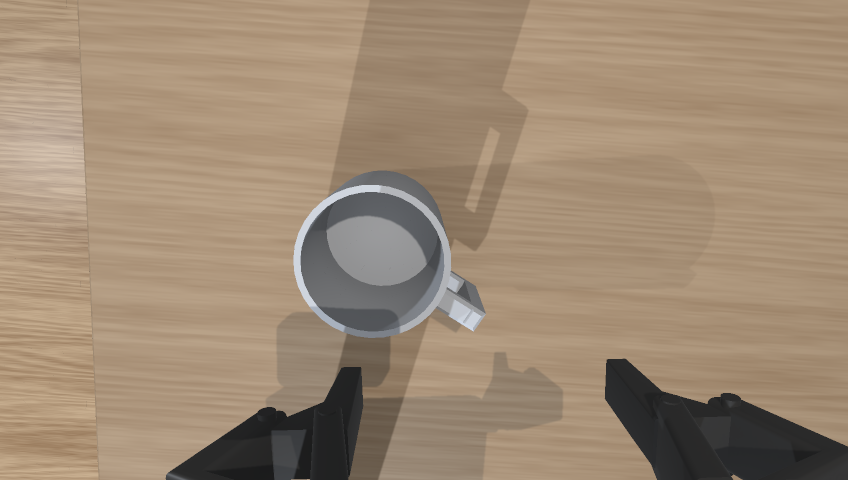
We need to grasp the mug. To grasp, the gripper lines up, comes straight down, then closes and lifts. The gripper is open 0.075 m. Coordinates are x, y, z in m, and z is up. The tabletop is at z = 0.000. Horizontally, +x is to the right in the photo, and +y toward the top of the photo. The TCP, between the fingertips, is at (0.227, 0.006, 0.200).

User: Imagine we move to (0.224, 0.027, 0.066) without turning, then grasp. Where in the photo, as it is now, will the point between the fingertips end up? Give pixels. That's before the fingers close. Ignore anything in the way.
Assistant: (449, 235)

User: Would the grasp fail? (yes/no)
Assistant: no
